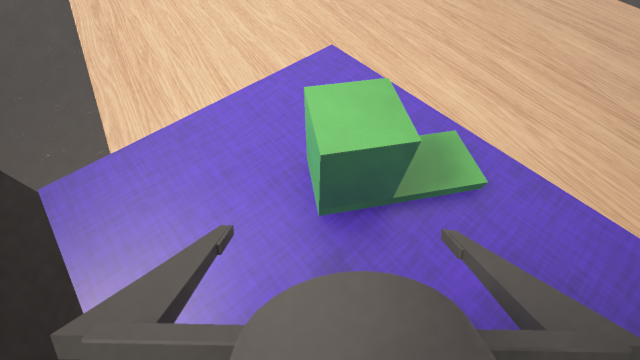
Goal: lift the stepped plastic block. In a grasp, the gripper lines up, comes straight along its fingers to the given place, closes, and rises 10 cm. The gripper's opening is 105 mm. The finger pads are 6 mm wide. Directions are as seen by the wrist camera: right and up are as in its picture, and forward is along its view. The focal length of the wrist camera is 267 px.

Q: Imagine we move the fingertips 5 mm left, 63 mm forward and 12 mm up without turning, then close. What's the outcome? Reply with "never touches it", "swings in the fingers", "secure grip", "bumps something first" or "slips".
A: slips
